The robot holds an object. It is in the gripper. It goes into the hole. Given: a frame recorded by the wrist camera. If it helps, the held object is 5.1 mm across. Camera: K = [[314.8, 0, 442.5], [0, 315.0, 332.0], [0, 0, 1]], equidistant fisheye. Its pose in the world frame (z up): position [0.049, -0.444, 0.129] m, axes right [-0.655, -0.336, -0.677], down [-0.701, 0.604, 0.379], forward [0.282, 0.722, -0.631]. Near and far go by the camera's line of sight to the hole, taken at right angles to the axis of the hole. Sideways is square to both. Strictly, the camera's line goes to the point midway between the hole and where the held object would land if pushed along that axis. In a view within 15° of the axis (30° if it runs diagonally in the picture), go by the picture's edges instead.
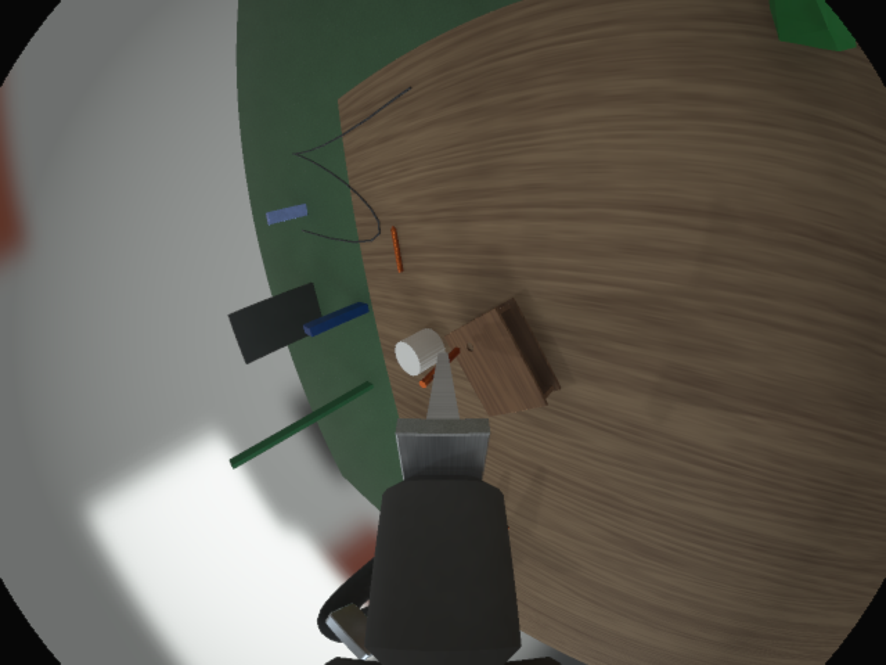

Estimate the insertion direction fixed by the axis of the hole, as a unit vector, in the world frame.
[0.00, 0.00, -1.00]

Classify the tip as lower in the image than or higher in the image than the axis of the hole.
higher

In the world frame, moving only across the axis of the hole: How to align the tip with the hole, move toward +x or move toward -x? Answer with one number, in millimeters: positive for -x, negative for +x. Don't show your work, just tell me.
+2.5

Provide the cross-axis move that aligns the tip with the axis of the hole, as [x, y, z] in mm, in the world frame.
[-2.5, 2.8, 0.0]

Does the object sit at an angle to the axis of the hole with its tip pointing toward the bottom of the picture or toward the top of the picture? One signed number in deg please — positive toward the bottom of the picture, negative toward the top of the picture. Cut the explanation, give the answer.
-9
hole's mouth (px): x=469, y=347
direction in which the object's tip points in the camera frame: [0.56, -0.49, 0.67]
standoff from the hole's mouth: 9.9 mm
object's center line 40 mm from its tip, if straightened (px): x=414, y=376
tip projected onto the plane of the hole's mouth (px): x=468, y=342
